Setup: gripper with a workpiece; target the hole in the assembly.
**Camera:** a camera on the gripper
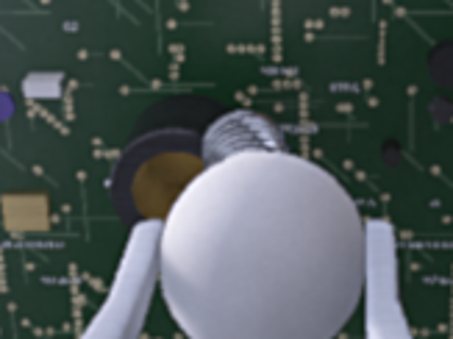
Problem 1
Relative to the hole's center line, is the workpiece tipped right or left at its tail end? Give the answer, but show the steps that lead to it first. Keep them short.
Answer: Leading end at (243, 145)
30 mm back along its center line: (263, 251)
If it were straight, that would be at (220, 244)
The difference has a component of 43.7 px right
At about 7.09 px/mm, that's 43.7 / 7.09 = 6.2 mm
Its tail end leans asin(6.2 / 30) = 12° that way, so its leading end points left
Answer: right
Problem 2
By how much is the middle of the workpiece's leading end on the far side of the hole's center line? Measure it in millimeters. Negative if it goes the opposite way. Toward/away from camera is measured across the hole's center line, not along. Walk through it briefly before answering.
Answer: Leading end at (243, 145), hole at (177, 192)
Gap along the axis ≈ 1.5 mm
Pushed straight in, it lands at (244, 141)
Its miss has a component of 66.6 px towards the camera
Scale that way ≈ 5.17 px/mm
Offset = 66.6 / 5.17 = 12.9 mm
Answer: -12.9
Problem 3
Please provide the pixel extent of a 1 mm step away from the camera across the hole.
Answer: 5.1
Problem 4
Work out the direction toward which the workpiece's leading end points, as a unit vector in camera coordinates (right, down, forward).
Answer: [-0.20, -0.35, 0.91]
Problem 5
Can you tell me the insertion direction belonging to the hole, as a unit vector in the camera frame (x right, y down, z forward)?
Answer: [0.00, -0.31, 0.95]
